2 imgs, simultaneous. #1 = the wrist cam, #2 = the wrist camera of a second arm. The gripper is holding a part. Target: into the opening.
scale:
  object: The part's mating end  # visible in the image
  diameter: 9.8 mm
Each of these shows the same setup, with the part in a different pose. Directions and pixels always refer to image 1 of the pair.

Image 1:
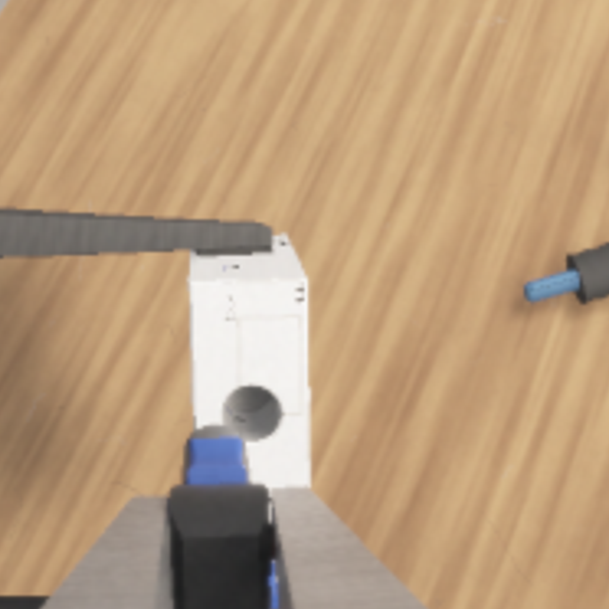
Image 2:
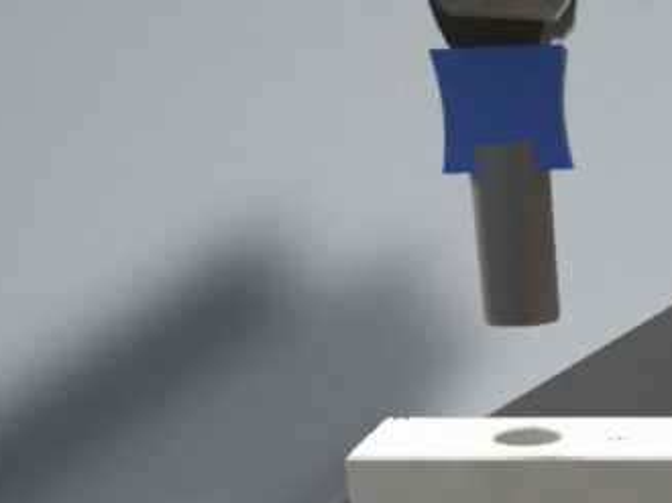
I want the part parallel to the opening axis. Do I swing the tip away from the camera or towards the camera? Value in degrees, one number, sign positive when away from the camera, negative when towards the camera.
-2
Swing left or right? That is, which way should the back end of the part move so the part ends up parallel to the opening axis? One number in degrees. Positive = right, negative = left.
0
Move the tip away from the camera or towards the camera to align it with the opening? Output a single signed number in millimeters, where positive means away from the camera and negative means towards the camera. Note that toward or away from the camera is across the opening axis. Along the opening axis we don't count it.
-0.5
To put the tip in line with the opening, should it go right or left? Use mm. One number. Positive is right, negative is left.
6.2

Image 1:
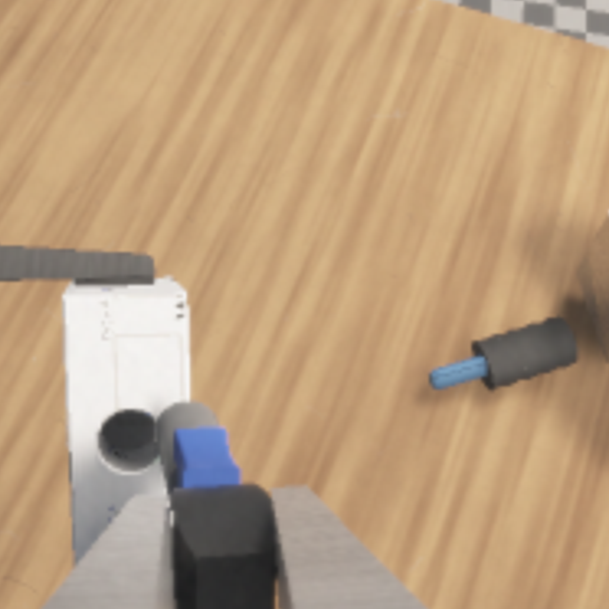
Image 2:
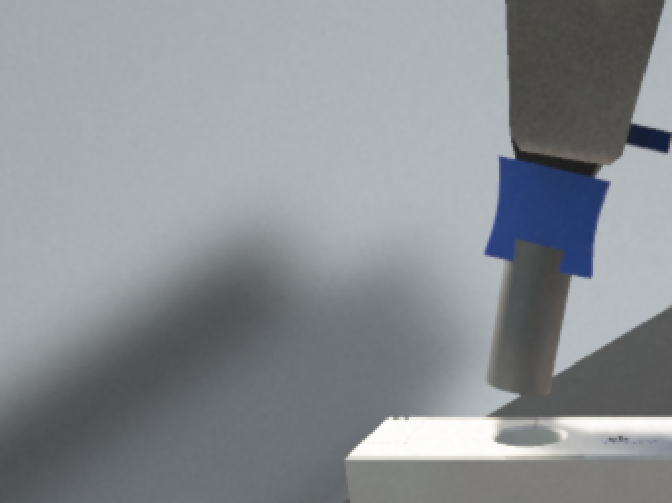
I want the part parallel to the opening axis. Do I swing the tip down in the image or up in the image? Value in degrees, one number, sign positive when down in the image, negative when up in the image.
13
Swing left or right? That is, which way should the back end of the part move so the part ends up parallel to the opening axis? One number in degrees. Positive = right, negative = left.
-3
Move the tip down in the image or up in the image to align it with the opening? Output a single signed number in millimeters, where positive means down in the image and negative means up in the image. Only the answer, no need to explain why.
2.9
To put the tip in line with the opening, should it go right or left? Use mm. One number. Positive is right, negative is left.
-8.5

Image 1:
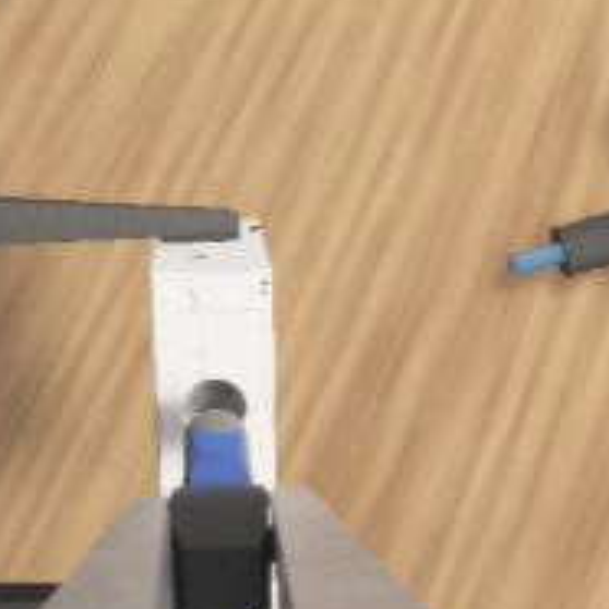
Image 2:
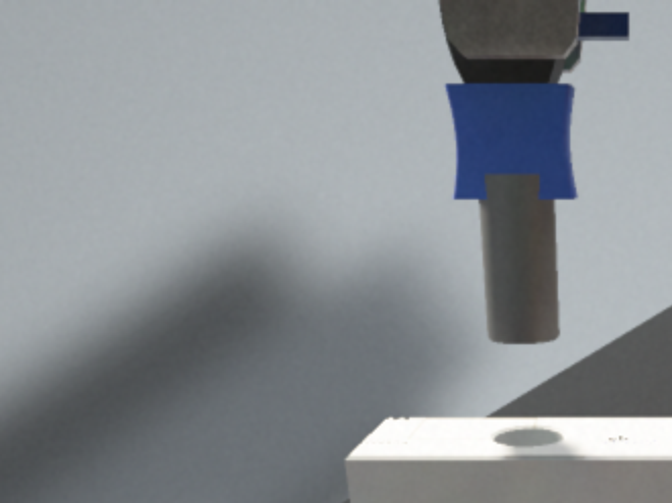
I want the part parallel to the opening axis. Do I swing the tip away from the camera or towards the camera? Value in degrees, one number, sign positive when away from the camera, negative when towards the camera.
0
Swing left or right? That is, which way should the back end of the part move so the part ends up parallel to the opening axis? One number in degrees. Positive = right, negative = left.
0
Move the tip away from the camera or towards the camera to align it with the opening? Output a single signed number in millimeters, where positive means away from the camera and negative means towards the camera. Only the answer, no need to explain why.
0.0
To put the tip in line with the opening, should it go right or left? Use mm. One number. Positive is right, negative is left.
0.0

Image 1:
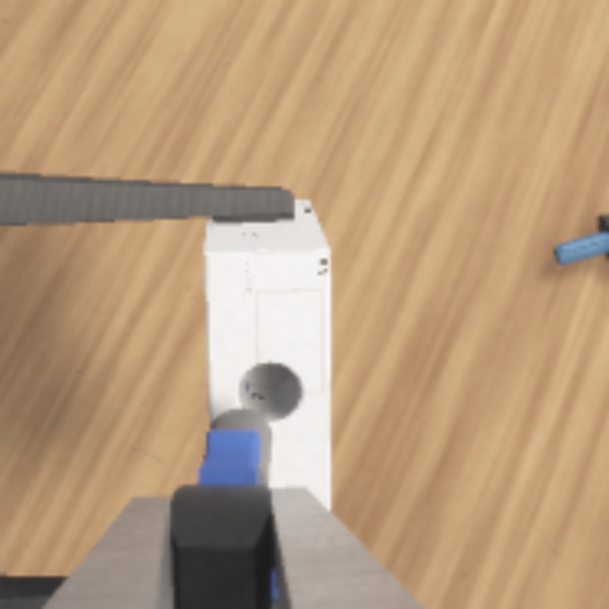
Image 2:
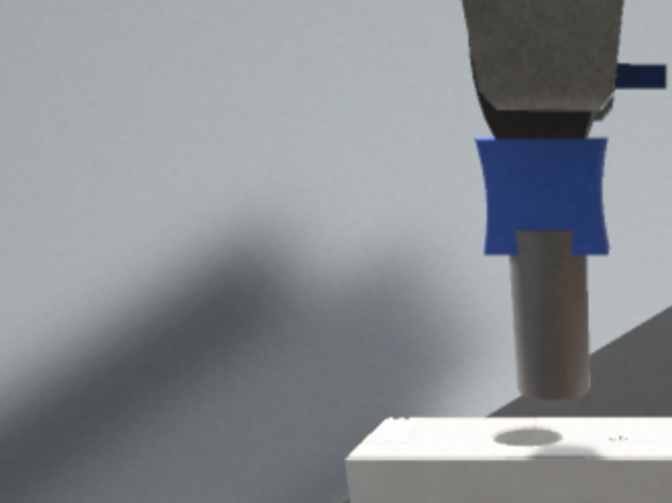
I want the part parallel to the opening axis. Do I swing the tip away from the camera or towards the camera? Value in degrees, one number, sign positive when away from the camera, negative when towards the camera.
0
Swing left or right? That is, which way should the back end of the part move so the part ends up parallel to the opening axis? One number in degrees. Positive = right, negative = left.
4
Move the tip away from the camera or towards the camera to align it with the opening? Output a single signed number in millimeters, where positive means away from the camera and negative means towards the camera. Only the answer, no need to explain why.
-4.2
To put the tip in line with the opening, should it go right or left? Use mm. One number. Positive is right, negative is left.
4.9

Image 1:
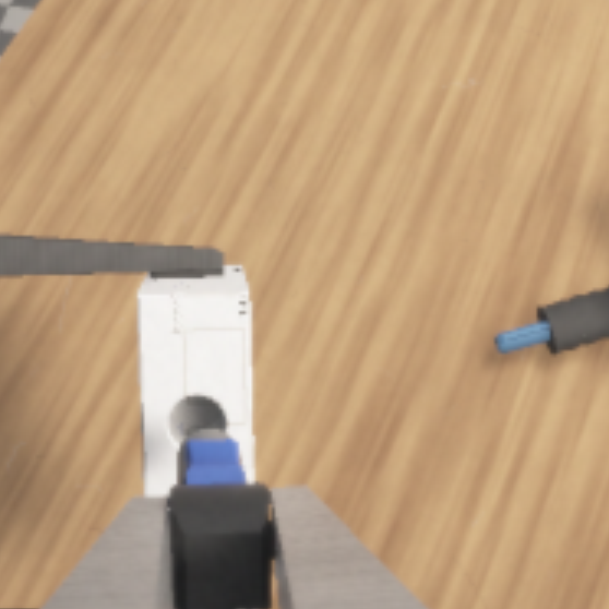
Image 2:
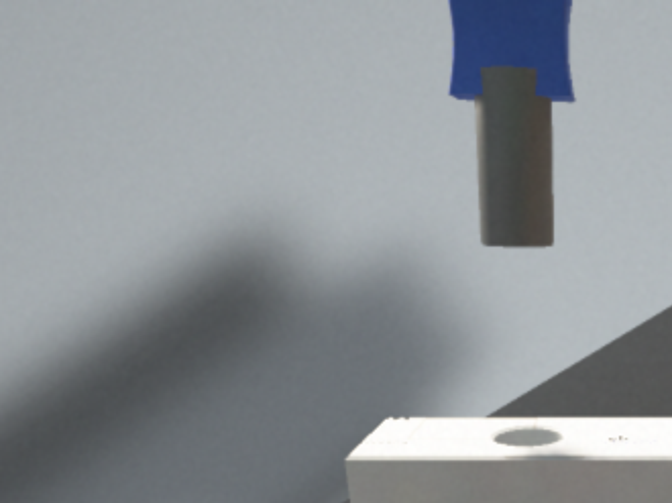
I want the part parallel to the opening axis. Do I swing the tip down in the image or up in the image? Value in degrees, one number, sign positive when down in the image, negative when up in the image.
1
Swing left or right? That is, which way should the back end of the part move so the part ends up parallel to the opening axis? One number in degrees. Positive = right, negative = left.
-2
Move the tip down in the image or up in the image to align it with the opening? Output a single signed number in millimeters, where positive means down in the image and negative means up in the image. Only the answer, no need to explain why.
0.6
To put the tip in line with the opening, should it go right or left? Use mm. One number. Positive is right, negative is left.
-2.0
